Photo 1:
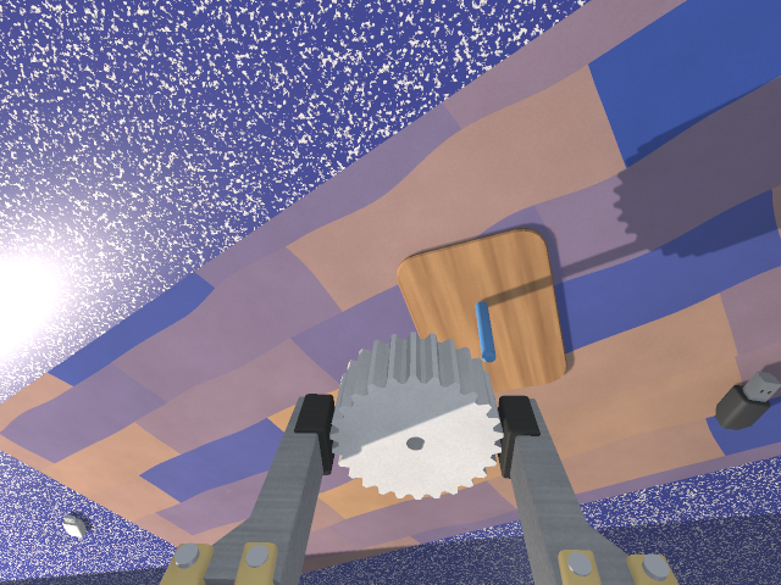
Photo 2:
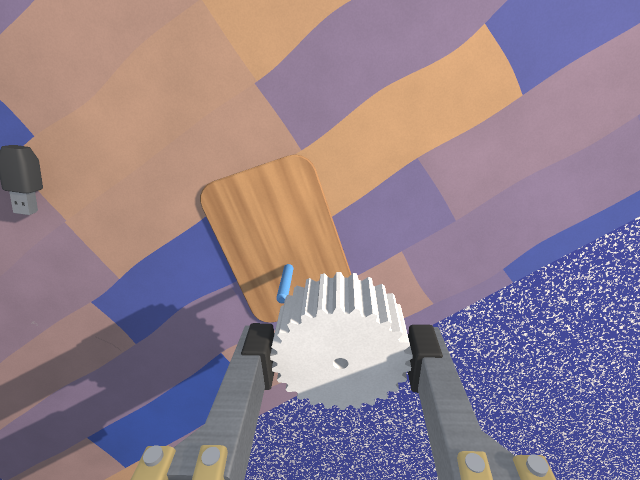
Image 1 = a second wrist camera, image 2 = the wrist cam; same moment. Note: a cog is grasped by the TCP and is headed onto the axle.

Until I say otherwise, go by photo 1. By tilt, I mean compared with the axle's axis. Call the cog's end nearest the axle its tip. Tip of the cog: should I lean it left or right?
Right.
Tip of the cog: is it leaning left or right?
Left.
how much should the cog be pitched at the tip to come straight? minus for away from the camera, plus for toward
+7°
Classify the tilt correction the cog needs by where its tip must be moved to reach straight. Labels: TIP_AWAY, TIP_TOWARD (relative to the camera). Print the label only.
TIP_TOWARD
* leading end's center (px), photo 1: (415, 395)
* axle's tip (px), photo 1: (489, 359)
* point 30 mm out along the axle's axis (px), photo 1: (498, 425)
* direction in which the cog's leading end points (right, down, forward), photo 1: [0.04, -0.48, 0.88]
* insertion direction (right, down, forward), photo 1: [0.07, -0.58, 0.81]
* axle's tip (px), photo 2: (281, 299)
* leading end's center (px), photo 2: (340, 323)
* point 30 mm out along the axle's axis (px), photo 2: (272, 340)
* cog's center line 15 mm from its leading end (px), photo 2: (340, 350)
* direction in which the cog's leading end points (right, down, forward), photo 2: [0.04, -0.48, 0.88]
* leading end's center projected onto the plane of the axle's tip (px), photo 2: (339, 299)
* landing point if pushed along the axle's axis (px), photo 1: (417, 356)
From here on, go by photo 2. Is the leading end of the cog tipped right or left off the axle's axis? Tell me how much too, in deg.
1° right
